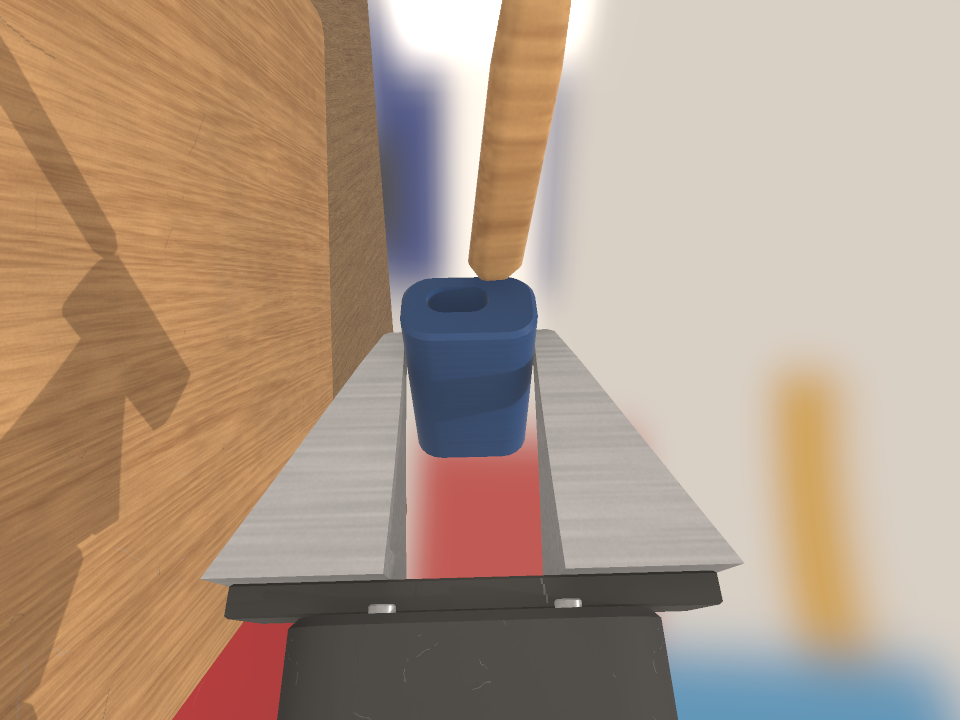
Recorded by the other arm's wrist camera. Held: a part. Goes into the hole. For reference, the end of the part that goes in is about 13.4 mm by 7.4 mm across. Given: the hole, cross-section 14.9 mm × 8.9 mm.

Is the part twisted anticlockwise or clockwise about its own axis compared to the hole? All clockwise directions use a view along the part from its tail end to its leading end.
Anticlockwise
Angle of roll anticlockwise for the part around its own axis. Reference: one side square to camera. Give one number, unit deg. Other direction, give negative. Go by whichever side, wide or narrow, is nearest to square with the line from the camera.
20
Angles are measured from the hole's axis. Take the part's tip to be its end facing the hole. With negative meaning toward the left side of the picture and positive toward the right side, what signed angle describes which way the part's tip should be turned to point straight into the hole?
+6°
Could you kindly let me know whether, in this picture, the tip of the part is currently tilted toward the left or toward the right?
The tip is tilted toward the left.
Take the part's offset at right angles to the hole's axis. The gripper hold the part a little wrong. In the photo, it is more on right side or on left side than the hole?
Right side
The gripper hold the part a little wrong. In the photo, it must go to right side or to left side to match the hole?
Left side
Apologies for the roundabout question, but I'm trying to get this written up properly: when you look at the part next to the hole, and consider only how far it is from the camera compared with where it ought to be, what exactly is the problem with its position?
It's too far from the camera
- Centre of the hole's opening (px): (457, 299)
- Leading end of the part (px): (493, 274)
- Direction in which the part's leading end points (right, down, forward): [-0.11, 0.66, 0.75]
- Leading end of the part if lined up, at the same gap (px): (457, 297)
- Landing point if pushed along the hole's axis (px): (493, 276)
